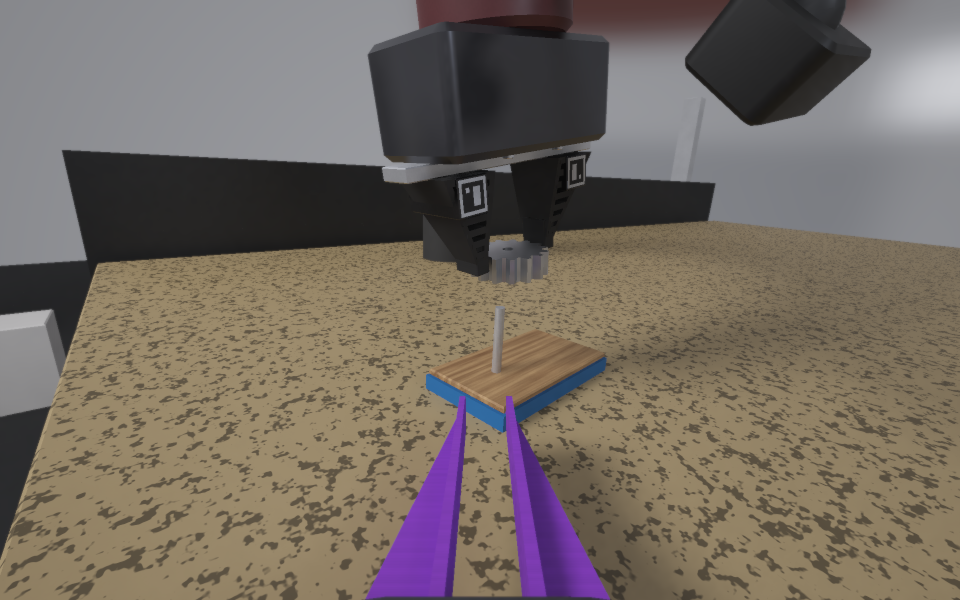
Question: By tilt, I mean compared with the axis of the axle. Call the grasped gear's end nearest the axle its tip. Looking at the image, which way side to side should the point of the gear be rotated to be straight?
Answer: Left
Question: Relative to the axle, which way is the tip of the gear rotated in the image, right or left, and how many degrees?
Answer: Right, 4 degrees
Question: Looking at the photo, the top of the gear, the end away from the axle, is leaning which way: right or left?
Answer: left
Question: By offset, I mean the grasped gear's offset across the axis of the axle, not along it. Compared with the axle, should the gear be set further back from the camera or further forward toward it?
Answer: Further forward
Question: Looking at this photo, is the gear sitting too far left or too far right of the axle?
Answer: It's sitting too far right.
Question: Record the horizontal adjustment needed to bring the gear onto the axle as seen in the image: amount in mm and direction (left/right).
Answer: 3.1 mm left
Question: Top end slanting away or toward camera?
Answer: toward
